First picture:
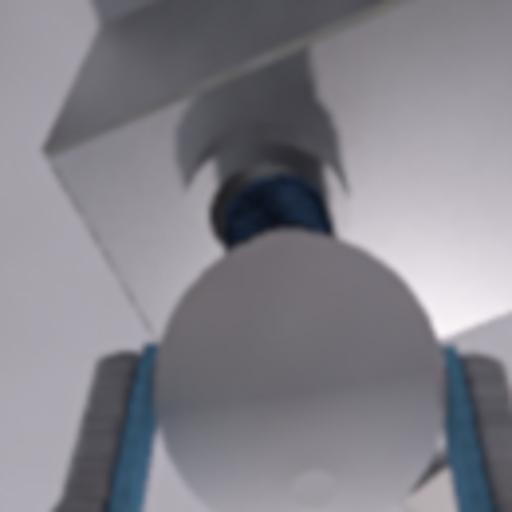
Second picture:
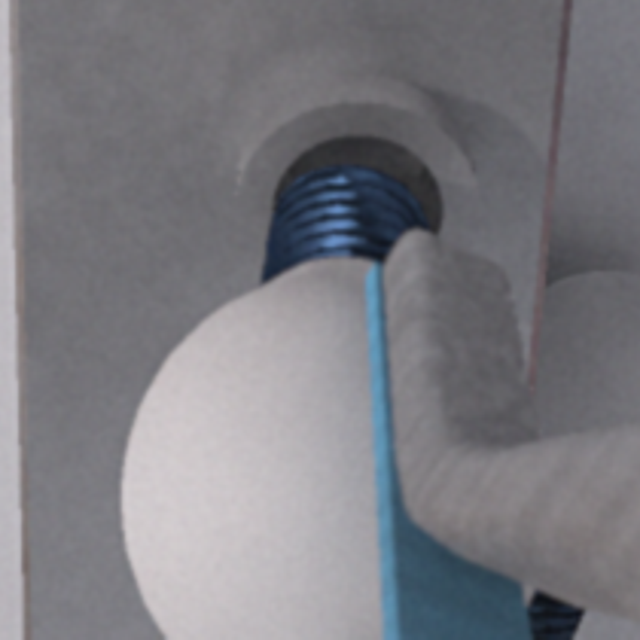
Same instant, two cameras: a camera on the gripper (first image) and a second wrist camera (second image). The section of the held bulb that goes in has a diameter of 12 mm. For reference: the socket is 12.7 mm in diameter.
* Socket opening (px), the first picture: (266, 216)
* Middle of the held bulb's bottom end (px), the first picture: (278, 219)
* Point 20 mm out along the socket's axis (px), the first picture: (260, 327)
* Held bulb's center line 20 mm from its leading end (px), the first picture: (293, 333)
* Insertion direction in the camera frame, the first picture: [0.02, -0.33, 0.94]
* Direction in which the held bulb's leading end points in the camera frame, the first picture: [-0.07, -0.34, 0.94]
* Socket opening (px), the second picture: (357, 211)
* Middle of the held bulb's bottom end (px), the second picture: (348, 228)
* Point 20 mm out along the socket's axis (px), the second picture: (364, 373)
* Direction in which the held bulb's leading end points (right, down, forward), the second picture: [0.06, -0.40, 0.91]
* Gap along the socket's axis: 1 mm
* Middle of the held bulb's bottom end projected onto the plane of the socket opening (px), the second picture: (348, 224)
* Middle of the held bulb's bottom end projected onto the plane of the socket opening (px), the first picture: (278, 217)
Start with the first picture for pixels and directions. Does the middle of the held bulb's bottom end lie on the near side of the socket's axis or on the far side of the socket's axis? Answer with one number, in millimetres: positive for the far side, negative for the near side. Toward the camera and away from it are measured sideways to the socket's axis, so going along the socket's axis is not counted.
0
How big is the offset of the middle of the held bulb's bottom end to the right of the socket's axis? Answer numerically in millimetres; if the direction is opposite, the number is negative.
1
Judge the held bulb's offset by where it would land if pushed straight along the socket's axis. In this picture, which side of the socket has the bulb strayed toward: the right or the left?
It has strayed toward the right.
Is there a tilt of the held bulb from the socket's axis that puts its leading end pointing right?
No
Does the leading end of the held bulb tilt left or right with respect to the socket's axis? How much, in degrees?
5° left
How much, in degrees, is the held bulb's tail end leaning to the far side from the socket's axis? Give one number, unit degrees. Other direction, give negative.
0
